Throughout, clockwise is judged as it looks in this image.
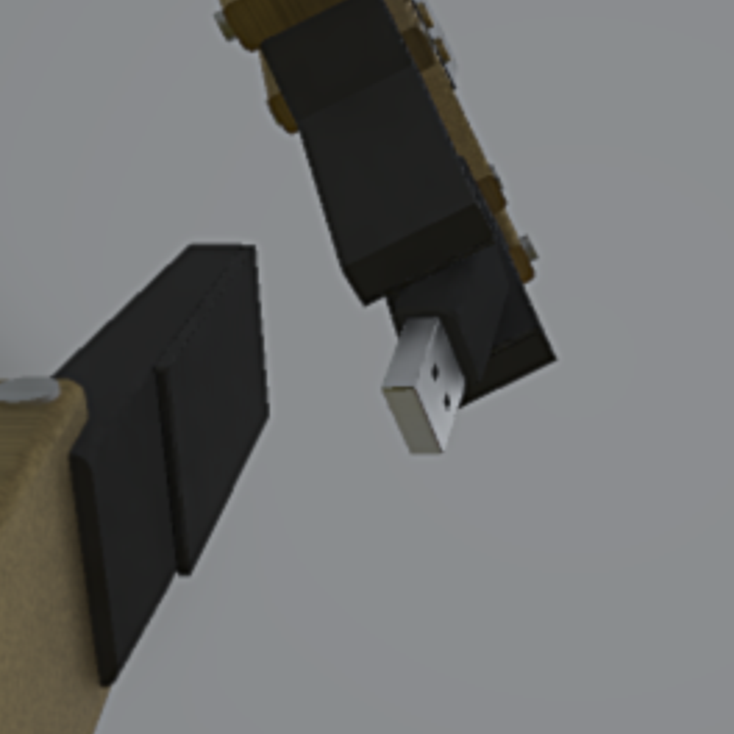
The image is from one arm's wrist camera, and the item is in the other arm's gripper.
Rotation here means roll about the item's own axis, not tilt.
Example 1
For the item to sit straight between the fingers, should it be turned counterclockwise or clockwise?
counterclockwise
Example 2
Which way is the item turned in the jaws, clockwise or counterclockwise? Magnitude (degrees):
clockwise, 7.8°
